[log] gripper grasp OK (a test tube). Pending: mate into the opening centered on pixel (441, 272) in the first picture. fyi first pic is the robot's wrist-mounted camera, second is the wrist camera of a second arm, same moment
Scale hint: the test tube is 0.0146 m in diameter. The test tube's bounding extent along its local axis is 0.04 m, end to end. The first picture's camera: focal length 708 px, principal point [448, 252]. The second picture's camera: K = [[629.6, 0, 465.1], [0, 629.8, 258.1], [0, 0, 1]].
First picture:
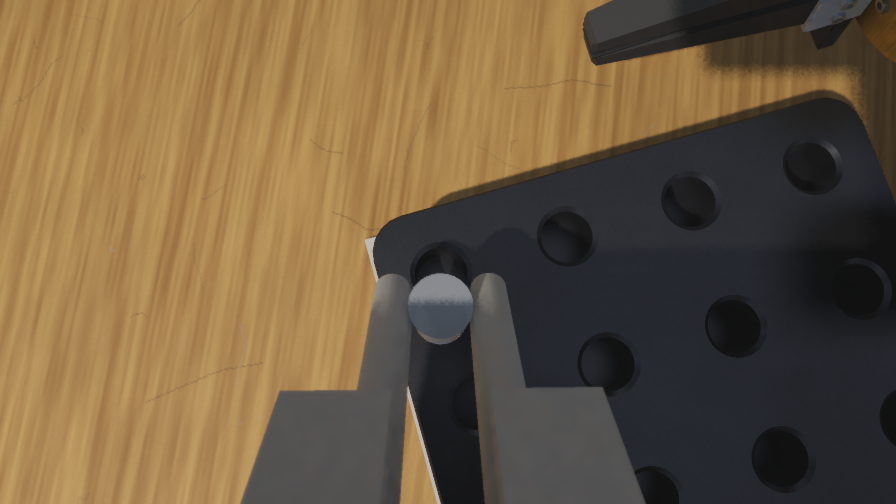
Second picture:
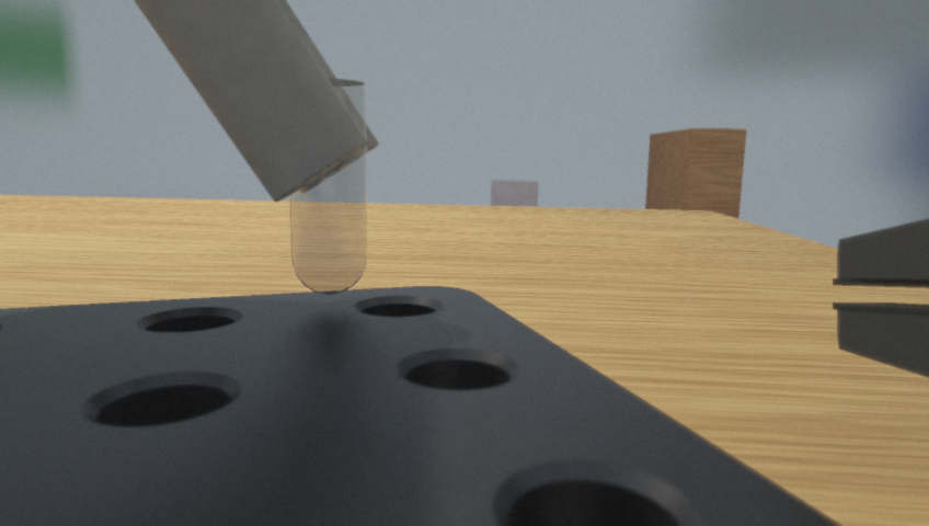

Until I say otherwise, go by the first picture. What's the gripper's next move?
Move the test tube 13.5 mm up in the image. Then slide it straight in.
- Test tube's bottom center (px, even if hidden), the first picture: [440, 318]
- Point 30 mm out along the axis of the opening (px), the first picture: [441, 255]
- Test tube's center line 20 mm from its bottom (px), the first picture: [440, 313]
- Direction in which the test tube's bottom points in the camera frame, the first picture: [-0.01, 0.17, 0.99]
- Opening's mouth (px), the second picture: [398, 305]
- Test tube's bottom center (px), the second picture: [330, 292]
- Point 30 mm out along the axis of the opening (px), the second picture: [398, 152]
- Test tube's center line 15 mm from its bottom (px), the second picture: [328, 217]
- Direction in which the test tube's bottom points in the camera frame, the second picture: [-0.02, 0.99, 0.17]
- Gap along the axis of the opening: 2.5 mm
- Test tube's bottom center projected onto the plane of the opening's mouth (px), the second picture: [330, 305]
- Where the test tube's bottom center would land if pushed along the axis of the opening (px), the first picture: [440, 319]
